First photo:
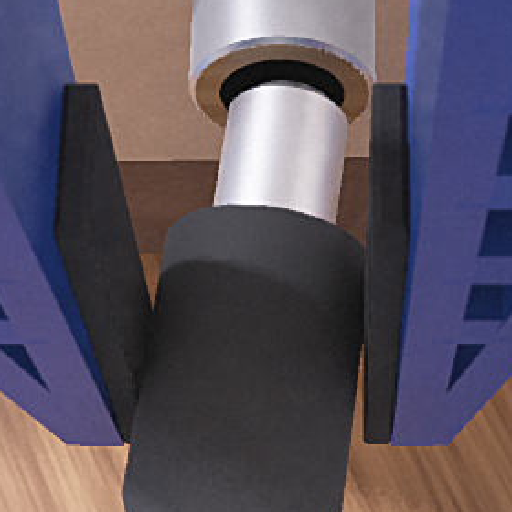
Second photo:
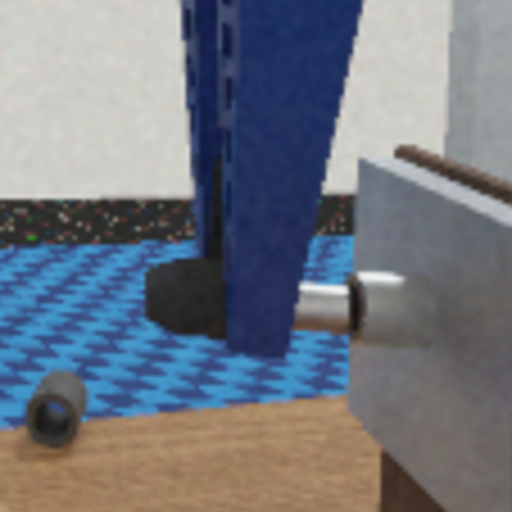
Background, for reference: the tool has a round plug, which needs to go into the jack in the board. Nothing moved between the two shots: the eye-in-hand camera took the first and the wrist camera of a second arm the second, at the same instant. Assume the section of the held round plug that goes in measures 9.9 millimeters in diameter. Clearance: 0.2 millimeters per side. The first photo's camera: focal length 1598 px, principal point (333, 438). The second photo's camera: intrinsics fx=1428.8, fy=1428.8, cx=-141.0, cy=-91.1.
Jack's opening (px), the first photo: (282, 94)
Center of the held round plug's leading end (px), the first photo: (290, 104)
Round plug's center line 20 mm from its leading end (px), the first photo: (258, 324)
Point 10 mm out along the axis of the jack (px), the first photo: (281, 202)
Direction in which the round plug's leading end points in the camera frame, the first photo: [0.12, -0.93, 0.35]
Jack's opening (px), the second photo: (352, 307)
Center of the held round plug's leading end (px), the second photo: (350, 311)
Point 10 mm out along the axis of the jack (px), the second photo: (305, 305)
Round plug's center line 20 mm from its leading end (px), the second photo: (253, 302)
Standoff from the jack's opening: 0.6 mm
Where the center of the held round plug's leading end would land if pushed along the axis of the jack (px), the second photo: (353, 311)
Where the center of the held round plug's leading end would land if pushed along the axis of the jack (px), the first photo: (290, 98)
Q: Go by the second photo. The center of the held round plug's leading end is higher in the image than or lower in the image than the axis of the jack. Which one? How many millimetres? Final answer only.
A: 0.8 mm lower
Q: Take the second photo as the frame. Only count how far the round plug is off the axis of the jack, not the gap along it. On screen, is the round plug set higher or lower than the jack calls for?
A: lower
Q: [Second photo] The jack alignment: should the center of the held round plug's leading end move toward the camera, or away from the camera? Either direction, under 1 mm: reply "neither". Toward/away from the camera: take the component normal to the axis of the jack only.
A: neither
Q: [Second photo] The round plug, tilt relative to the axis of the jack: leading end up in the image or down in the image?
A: Down
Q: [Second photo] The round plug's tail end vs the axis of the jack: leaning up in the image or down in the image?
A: Up
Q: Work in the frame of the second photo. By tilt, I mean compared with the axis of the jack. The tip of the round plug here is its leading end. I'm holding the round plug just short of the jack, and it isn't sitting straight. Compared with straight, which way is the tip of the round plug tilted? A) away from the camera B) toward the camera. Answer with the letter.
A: B
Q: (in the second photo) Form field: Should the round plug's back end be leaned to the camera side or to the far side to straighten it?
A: The back end should be leaned 6° to the camera side.
